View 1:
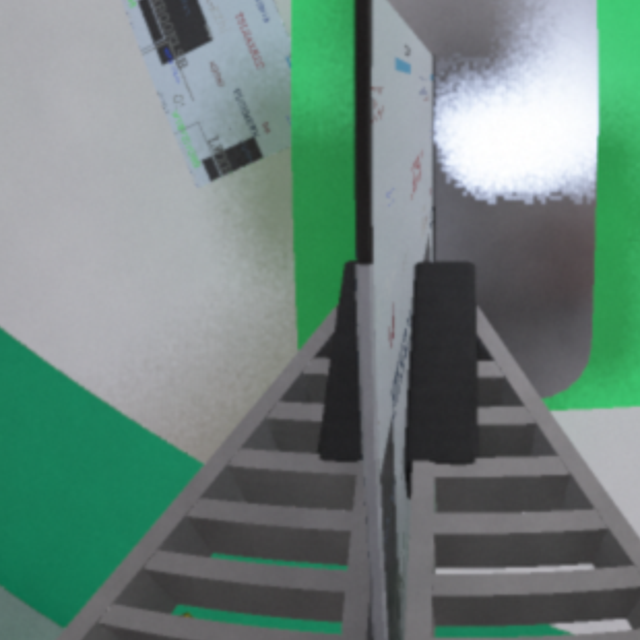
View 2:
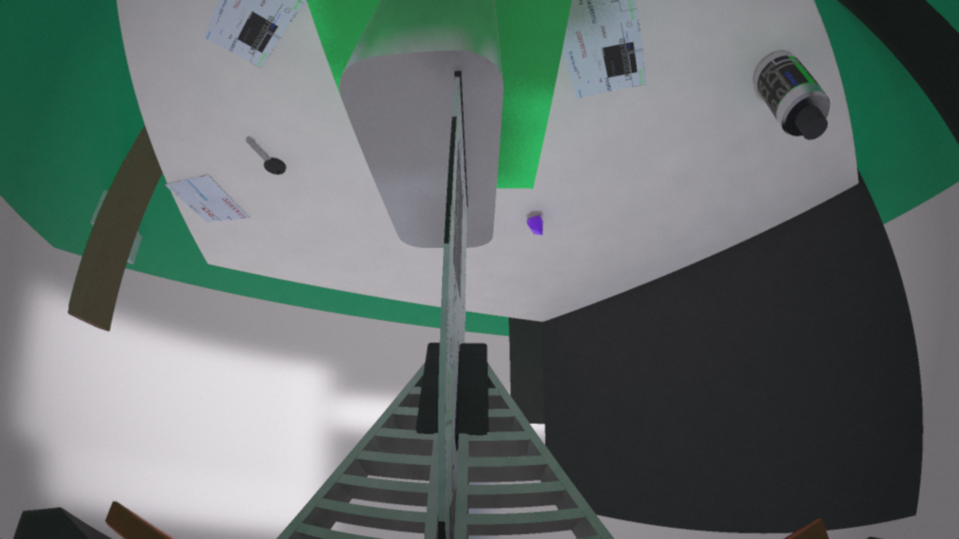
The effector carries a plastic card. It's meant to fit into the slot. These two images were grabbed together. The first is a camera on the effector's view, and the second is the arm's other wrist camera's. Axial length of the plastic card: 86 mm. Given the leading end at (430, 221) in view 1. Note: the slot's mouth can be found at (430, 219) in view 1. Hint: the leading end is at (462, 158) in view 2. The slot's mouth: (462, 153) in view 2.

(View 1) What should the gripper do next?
It's lined up and straight, so slide it straight in.
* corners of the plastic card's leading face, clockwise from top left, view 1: (427, 64), (432, 64), (433, 367), (428, 367)
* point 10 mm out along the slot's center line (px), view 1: (427, 230)
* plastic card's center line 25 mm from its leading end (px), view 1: (423, 254)
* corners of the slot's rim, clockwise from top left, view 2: (454, 73), (461, 73), (468, 206), (463, 206)
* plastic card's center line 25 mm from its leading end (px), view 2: (459, 239)
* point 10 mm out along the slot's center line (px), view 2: (461, 182)
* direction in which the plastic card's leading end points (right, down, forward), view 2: [0.00, -0.92, 0.39]
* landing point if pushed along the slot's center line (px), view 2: (462, 153)
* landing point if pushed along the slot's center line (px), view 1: (430, 219)
